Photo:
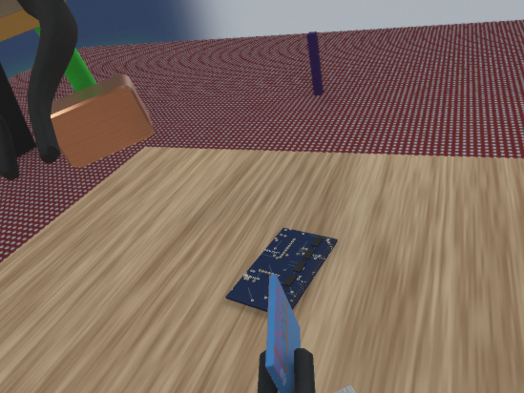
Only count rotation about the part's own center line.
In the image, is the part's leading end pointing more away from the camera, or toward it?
away
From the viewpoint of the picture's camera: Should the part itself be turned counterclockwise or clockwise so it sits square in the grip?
clockwise
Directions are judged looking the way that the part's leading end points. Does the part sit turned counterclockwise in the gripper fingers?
yes
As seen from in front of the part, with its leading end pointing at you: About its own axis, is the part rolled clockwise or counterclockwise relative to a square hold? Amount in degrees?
18° clockwise
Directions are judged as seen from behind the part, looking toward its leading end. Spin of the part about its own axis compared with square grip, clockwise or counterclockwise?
counterclockwise
